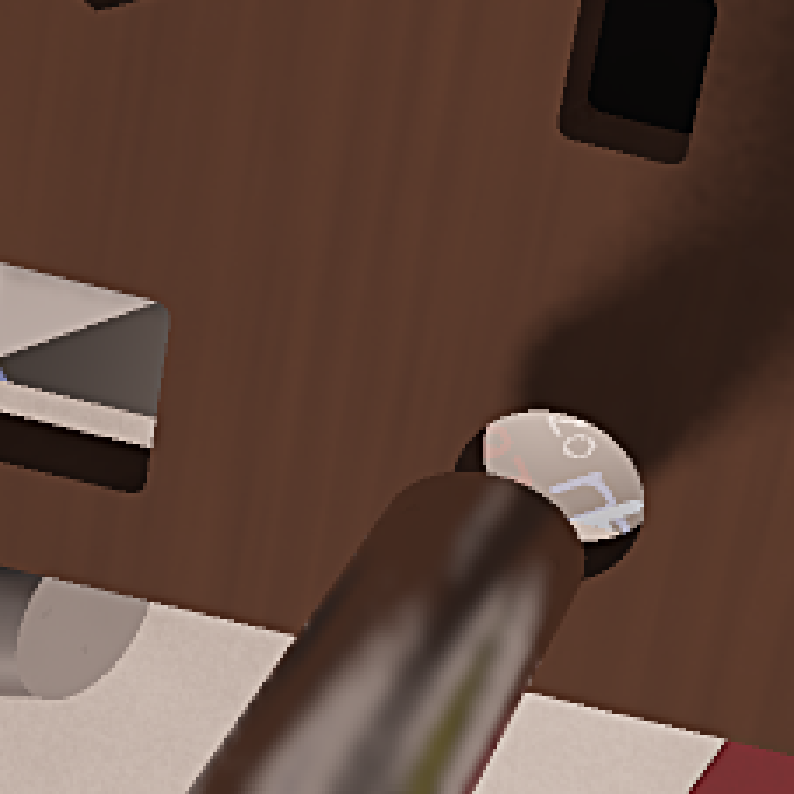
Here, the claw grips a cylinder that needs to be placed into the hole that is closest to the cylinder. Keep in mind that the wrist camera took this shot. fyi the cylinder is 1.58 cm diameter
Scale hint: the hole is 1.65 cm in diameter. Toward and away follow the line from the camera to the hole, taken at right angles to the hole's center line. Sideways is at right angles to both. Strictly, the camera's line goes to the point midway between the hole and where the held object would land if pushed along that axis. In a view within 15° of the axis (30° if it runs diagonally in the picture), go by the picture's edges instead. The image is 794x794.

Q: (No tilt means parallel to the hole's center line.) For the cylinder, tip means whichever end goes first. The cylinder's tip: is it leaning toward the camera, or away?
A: toward
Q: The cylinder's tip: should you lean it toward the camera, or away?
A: away
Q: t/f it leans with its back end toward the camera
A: false
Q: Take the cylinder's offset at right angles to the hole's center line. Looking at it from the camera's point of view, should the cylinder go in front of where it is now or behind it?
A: behind
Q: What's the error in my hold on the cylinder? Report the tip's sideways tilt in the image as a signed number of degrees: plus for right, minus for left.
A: -5°
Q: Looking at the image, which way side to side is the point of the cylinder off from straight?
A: Left
